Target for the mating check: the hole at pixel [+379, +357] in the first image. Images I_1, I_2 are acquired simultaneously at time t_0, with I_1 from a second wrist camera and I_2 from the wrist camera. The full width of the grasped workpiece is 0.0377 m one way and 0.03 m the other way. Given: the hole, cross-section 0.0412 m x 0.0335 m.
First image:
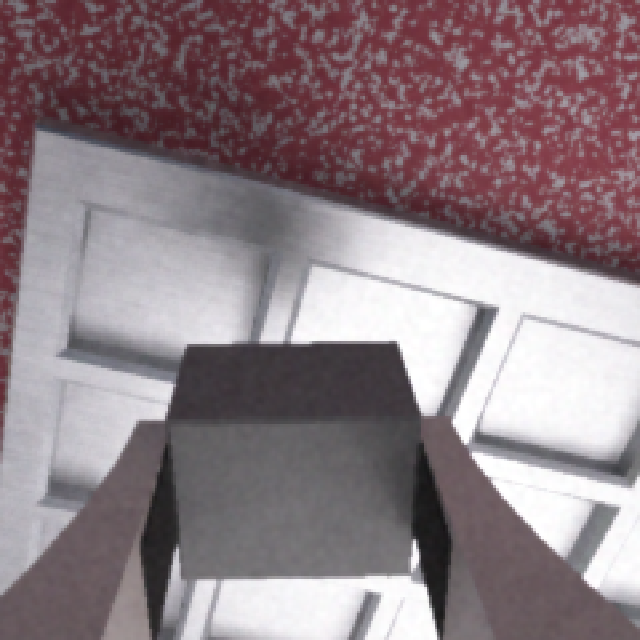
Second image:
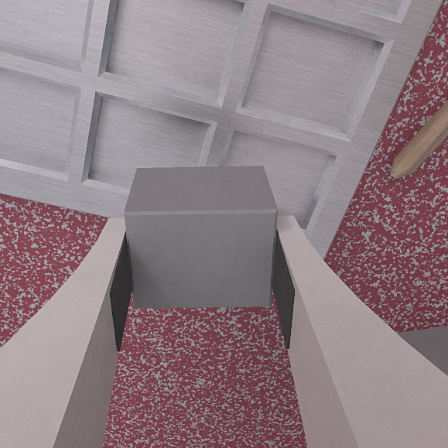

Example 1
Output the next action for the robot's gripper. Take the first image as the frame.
Turn the grasped workpiece 16° clockwise, as seen from its rear end. Shift the grasped workpiece 19.2 mm right and 7.8 mm farther from the camera. Then push it straight in.
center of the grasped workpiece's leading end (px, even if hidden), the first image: (293, 415)
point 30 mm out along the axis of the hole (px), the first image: (394, 418)
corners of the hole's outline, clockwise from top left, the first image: (312, 267), (489, 312), (438, 437), (275, 399)
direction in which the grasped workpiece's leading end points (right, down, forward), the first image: [0.00, -0.47, 0.88]
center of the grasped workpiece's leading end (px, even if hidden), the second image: (200, 210)
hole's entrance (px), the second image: (146, 154)
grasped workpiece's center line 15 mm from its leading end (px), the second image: (201, 234)
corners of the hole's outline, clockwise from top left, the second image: (100, 97), (210, 125), (188, 204), (86, 180)
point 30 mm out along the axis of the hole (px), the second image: (138, 186)
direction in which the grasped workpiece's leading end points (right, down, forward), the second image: [0.00, -0.47, 0.88]
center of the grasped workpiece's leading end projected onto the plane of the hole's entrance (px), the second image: (200, 165)
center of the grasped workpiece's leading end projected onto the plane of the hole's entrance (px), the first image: (292, 338)
